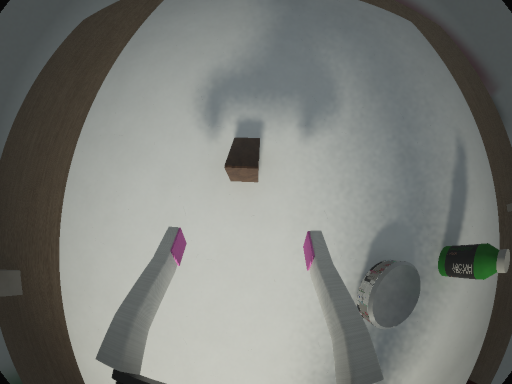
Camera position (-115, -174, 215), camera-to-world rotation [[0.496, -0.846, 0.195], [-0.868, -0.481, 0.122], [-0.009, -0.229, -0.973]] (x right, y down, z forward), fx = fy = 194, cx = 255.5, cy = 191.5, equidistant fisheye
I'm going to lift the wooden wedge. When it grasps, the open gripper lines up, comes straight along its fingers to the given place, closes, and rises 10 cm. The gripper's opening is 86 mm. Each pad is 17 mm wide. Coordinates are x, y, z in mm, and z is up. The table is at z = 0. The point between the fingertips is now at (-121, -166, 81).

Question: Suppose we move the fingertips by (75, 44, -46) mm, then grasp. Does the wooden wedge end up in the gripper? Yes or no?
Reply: Yes

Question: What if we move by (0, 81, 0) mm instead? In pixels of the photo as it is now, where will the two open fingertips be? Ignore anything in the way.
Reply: (117, 183) and (206, 183)

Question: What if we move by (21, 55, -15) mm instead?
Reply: (155, 181) and (252, 182)

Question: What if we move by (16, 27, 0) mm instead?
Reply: (167, 198) and (281, 200)

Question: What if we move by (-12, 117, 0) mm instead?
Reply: (93, 176) and (163, 174)

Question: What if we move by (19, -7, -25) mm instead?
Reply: (213, 221) and (315, 222)

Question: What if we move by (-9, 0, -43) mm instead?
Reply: (196, 244) and (289, 247)

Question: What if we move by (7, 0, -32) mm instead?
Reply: (200, 229) and (299, 232)
